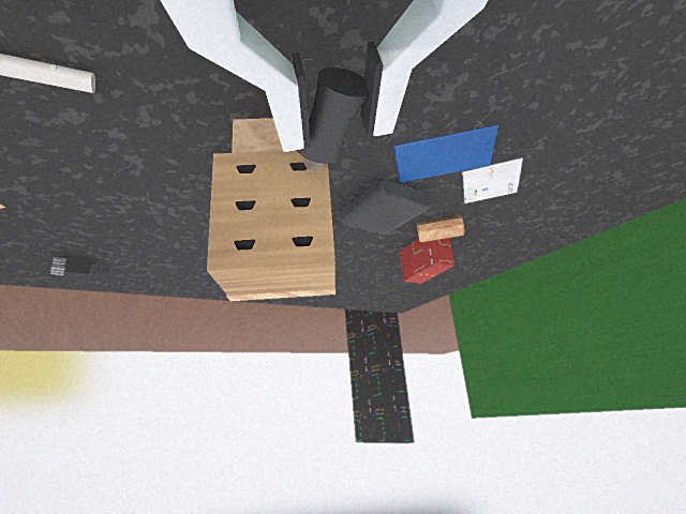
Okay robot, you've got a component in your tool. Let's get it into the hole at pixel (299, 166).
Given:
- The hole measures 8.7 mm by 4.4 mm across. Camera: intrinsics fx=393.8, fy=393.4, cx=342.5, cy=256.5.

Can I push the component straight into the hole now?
No. Swing the component's back end 18° to the left and 5° nearer to the camera, pivoting on its tip. Shift the component 5.3 mm to the left and 10.5 mm further from the camera. Then guide it straight in.
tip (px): (312, 166)
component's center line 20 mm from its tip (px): (326, 129)
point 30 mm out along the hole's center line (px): (293, 118)
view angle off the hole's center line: 35°
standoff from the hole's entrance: 14.0 mm
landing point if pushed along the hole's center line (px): (313, 185)
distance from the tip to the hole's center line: 11.7 mm
